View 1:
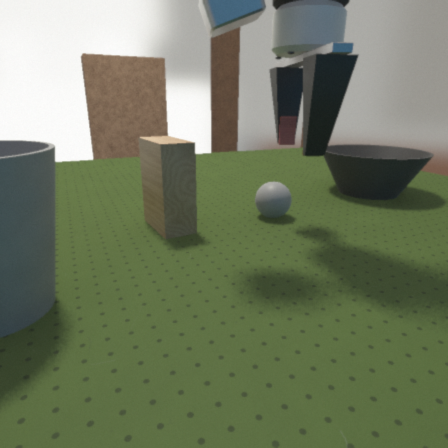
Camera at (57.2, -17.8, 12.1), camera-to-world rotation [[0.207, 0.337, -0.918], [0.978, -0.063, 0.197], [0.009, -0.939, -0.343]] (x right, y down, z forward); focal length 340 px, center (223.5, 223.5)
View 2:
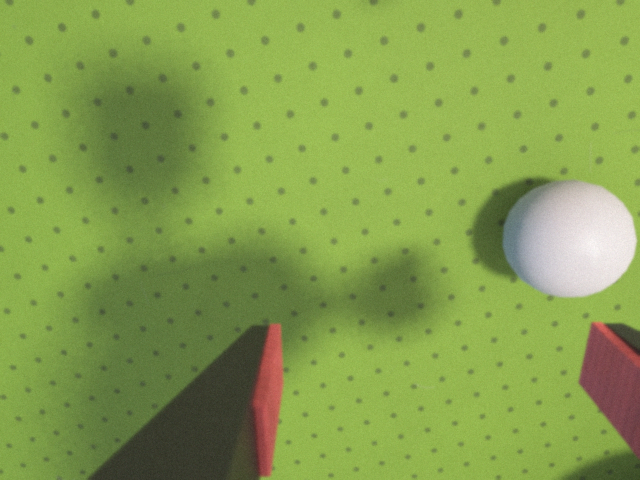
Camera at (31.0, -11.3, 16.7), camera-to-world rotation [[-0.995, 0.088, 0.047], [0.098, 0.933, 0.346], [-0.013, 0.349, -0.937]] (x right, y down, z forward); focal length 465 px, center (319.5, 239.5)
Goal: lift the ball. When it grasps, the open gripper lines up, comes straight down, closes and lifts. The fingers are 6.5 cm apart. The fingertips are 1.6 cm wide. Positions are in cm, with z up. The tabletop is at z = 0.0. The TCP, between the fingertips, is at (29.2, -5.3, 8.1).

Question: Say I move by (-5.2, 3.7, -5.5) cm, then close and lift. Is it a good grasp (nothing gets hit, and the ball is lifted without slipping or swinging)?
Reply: No.
